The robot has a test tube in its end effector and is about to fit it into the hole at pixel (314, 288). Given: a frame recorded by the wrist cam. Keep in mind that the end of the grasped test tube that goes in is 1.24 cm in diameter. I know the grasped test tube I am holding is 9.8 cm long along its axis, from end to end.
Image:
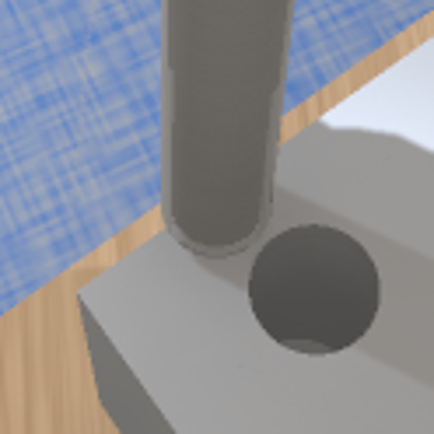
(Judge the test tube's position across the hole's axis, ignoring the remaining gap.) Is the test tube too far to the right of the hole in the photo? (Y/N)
N

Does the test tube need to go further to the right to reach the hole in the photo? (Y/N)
Y

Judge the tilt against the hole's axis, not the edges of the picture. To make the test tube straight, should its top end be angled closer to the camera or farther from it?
It should be angled closer to the camera.

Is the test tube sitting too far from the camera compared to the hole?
Yes

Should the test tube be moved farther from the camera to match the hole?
No
